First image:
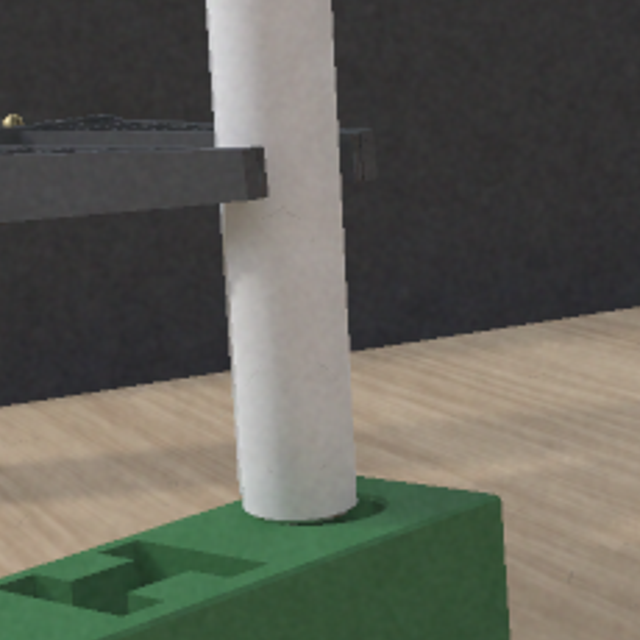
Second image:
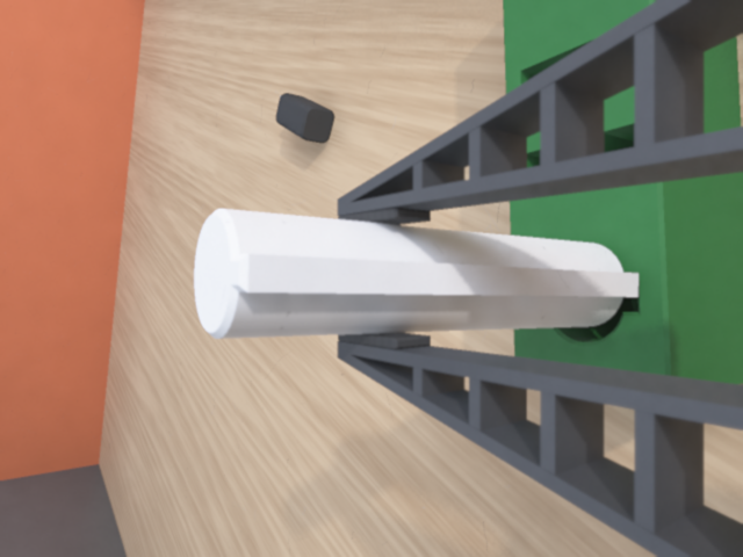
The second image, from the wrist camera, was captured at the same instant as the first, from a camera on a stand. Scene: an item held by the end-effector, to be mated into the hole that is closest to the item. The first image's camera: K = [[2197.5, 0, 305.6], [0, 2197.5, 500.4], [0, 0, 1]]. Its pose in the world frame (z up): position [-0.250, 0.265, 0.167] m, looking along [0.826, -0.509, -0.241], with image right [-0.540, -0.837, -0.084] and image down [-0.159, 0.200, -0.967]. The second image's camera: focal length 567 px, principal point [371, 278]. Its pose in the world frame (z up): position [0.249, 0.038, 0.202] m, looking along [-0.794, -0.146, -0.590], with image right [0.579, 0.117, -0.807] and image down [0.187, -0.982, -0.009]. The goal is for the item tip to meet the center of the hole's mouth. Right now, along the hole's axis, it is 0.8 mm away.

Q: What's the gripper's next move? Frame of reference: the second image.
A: Swing the item's rear end 3° nearer to the camera, pivoting on its tip. Turn it 3° anticlockwise, as seen from its rear end. Shift the item 0.004 m toward the bottom of the picture and 0.003 m further from the camera. Then guide it straight in.
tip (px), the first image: [300, 508]
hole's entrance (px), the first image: [325, 508]
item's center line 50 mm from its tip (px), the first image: [287, 285]
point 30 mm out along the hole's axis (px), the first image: [314, 375]
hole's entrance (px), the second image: [581, 299]
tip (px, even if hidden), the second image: [589, 284]
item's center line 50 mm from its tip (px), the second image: [464, 281]
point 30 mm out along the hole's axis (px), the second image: [517, 300]
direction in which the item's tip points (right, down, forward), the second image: [0.84, 0.02, 0.54]
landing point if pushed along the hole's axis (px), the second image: [590, 284]
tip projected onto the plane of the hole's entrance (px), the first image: [301, 511]

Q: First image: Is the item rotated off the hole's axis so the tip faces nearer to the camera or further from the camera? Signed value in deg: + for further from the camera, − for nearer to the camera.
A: 3
